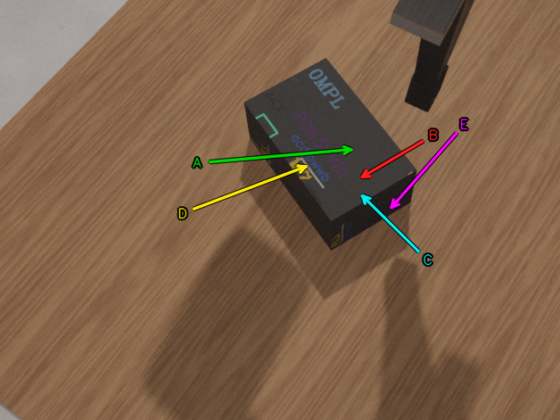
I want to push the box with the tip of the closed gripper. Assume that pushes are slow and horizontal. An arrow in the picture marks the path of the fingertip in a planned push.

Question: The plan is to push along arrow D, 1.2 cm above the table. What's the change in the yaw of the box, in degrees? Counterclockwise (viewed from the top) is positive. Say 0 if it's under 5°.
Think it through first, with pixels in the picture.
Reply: The push goes from [193, 208] to [305, 166].
In the picture, it goes mostly right.
The center of mass is at [328, 153].
The push's line passes through the center of mass.
Pushing right, through the center of mass, slides it with almost no turn.
Answer: 0
